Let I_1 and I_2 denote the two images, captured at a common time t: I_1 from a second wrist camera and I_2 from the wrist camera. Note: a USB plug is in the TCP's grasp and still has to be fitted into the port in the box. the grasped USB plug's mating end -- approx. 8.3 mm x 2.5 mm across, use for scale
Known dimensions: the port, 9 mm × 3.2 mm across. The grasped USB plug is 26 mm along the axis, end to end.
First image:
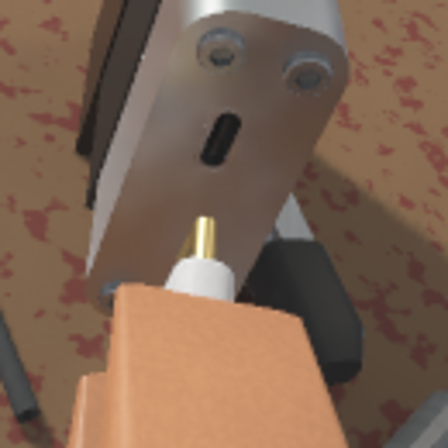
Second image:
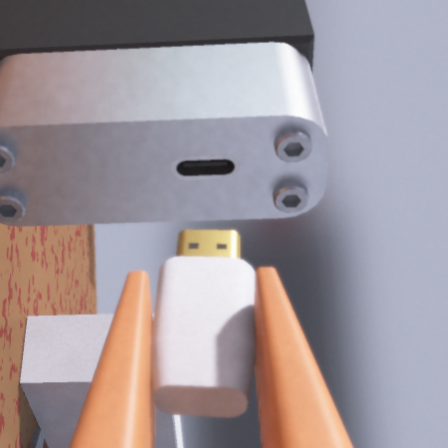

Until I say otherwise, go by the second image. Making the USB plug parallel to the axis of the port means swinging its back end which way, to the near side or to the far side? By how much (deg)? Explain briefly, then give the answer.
If it were straight, the USB plug would be seen about 45° from end-on
It's seen about 43° from end-on
Its back end leans 45 - 43 = 2° to the near side, so its tip points to the far side
=> 2° to the far side

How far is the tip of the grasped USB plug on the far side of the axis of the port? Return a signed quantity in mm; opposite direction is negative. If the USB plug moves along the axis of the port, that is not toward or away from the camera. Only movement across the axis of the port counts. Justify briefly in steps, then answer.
The second image: tip at (208, 235), port at (205, 167)
The first image: tip at (197, 239), port at (220, 140)
Let g be the gap along the axis, d the offset away from the second image's camera, and s the offset to the right in the second image
s ≈ -0.1 mm
In the second image it looks 9.1 mm out along the axis: 0.65 g + 0.76 d = 9.1
In the first image it looks -2.6 mm across the axis (right is positive): 0.95 d + 0.31 s = -2.6
Solving: g = 17.2 mm, d = -2.7 mm
=> -2.7

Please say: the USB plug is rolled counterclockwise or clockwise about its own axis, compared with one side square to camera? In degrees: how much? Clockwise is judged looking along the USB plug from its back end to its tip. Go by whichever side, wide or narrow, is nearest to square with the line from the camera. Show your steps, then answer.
Across its tip, its midline runs from (178, 235) to (239, 236)
Square to the camera, that would run from (178, 233) to (239, 237)
So it's rolled about 4° counterclockwise
=> 4° counterclockwise

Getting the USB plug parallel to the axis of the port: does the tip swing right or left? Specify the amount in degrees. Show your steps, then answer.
Tip at (208, 235)
20 mm back along its center line: (202, 357)
If it were straight, that would be at (215, 360)
The difference has a component of 13.0 px left
At about 8.76 px/mm, that's 13.0 / 8.76 = 1.5 mm
Its back end leans asin(1.5 / 20) = 4° that way, so its tip points right
=> 4° left
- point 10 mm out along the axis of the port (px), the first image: (221, 197)
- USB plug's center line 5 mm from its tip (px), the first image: (194, 276)
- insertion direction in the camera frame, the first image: [0.07, -0.61, 0.79]
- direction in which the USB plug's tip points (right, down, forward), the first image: [0.12, -0.66, 0.74]
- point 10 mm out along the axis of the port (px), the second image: (208, 212)
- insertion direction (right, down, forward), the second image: [0.03, -0.58, 0.81]
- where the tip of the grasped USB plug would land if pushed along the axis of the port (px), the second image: (204, 153)
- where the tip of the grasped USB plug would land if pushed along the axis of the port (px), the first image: (198, 135)

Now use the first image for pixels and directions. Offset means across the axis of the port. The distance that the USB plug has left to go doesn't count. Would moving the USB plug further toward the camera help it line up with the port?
No

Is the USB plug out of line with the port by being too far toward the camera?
Yes
